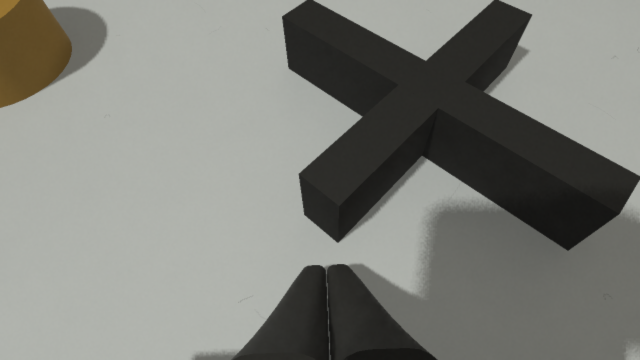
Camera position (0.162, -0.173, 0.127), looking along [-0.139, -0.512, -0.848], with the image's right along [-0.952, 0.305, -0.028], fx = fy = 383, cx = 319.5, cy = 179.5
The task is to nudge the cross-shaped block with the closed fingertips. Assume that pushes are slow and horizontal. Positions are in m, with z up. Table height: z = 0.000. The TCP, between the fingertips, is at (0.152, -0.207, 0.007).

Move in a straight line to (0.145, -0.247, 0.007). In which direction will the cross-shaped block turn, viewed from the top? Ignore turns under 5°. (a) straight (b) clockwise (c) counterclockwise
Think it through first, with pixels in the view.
The push goes from (327, 286) to (311, 180).
In the view, it goes mostly up.
The center of mass is at (423, 110). Projected to the push's height, it's at (420, 121).
The push's line passes left of the center of mass.
Pushing up, left of the center of mass, turns it clockwise.
Answer: b
